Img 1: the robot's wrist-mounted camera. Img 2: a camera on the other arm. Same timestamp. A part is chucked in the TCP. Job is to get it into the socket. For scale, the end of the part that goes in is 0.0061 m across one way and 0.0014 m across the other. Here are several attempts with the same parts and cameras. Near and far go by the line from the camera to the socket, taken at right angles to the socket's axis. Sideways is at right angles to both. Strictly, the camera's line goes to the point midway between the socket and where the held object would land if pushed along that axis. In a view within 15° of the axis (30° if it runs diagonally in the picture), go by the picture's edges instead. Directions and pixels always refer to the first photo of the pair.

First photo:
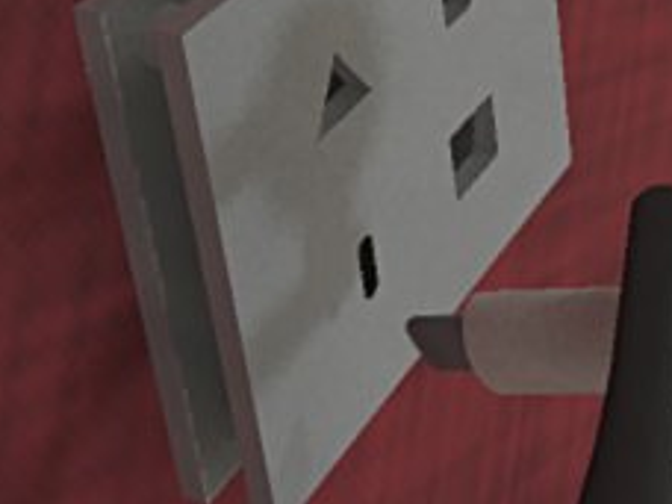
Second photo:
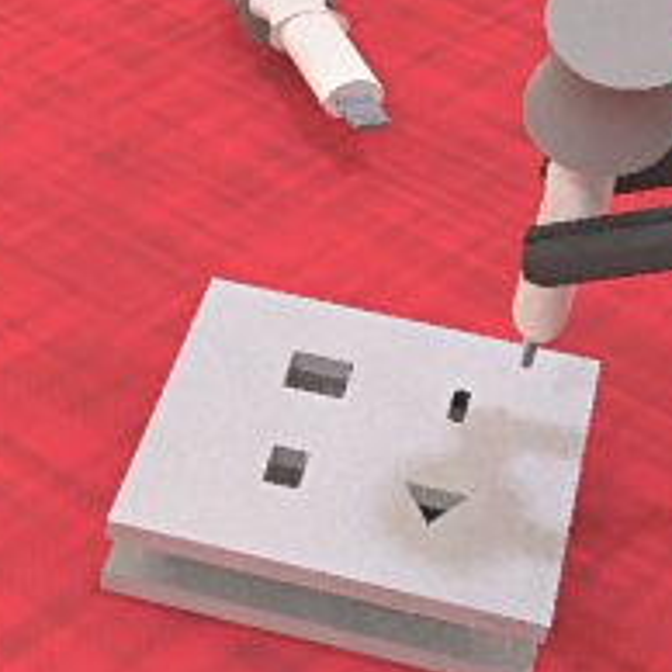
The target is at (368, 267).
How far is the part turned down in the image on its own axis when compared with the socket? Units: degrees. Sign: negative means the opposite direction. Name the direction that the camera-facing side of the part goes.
7
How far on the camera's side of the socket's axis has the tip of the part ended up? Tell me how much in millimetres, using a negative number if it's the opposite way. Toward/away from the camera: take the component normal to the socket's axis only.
3.9
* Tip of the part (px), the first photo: (420, 343)

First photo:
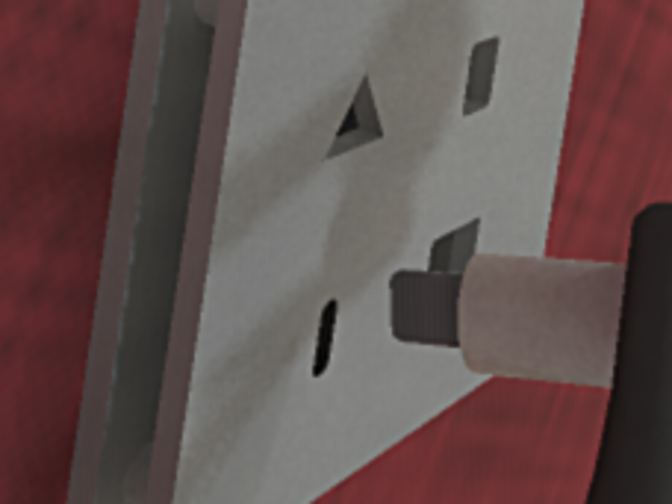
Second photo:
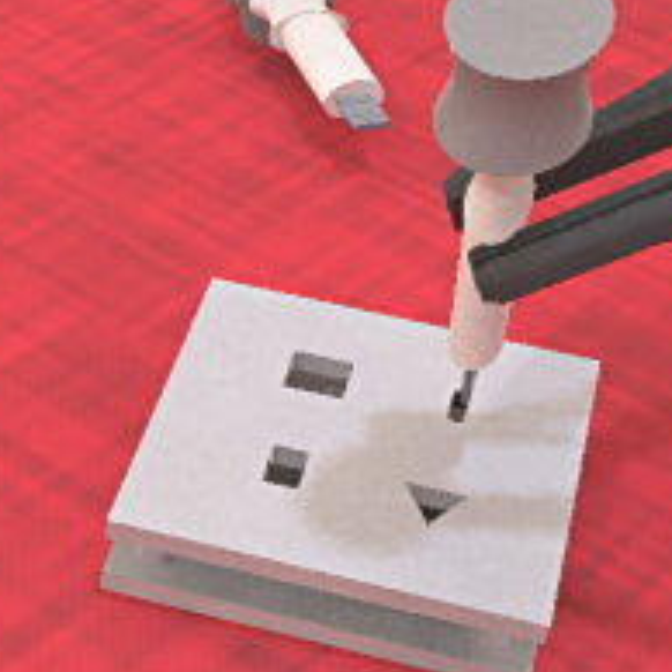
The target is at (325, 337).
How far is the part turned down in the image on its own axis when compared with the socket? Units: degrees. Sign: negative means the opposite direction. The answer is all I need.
0
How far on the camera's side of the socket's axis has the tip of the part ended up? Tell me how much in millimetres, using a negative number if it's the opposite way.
3.4
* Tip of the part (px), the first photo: (394, 304)

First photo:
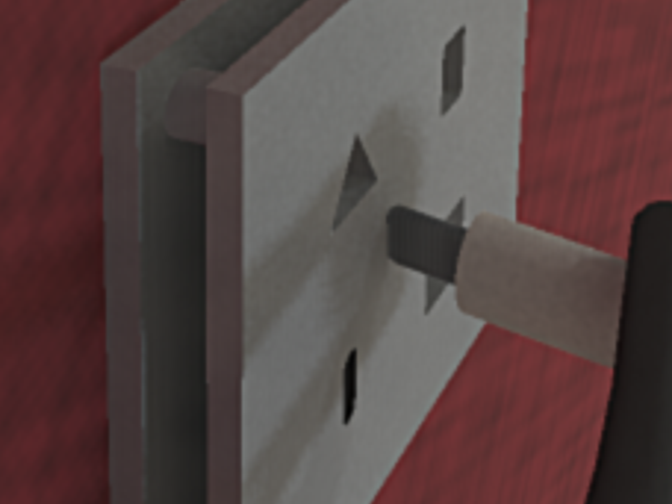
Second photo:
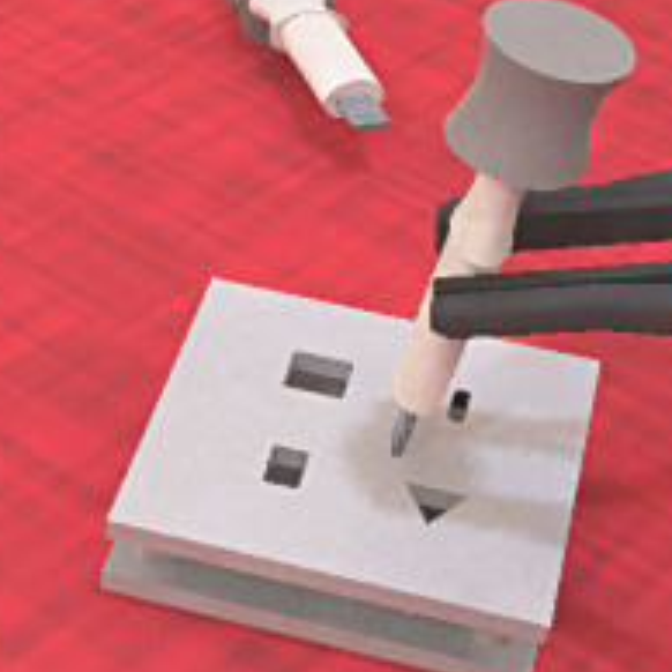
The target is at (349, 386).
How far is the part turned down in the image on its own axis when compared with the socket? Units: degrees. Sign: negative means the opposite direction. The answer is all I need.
8
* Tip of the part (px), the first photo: (391, 231)
